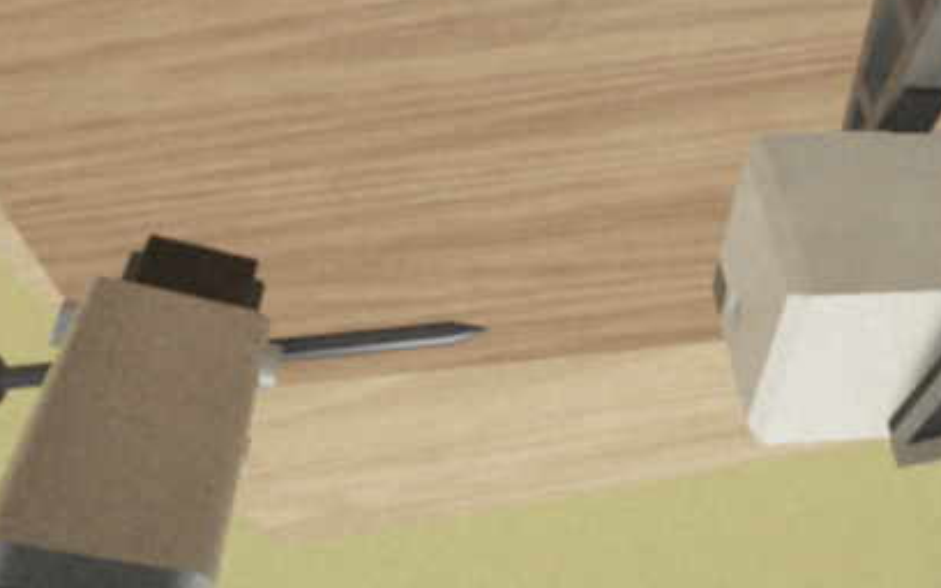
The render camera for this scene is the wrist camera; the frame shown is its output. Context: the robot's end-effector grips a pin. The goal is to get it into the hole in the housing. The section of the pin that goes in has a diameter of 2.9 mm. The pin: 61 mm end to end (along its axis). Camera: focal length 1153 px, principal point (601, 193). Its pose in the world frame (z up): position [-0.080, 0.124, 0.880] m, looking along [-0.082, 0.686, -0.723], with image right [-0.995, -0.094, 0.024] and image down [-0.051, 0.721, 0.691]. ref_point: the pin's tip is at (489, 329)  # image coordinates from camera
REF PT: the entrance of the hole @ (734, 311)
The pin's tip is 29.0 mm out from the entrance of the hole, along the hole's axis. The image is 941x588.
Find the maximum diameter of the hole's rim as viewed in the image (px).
30

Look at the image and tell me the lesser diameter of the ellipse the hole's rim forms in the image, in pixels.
8

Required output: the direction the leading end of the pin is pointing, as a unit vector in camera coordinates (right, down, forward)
[0.99, -0.11, -0.06]

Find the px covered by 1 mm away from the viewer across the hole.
2.3

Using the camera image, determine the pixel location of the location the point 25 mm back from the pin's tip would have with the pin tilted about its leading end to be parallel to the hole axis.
(267, 338)

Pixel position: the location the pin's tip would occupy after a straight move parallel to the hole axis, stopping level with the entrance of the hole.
(729, 318)

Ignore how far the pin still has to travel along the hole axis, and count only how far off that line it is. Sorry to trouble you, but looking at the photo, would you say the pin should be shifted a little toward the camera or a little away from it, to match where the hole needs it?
toward

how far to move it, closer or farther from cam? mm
closer, 2.2 mm

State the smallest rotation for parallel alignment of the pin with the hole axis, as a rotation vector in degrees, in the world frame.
[1, -6, -12]

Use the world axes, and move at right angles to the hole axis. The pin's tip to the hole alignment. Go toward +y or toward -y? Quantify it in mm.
2.3 mm -y

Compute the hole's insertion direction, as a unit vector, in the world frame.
[-0.99, 0.00, -0.11]

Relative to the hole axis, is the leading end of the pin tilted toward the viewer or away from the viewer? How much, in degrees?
13 deg toward

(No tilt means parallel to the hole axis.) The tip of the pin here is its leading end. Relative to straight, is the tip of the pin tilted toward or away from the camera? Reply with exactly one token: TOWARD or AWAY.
TOWARD

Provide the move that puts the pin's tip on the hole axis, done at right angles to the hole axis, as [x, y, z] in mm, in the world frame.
[-0.1, -2.3, 0.7]

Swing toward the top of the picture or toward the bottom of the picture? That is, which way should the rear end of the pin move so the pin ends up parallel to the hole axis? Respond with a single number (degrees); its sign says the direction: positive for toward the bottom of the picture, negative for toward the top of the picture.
-3

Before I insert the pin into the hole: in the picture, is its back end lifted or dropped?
Dropped

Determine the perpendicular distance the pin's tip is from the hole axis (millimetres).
2.4
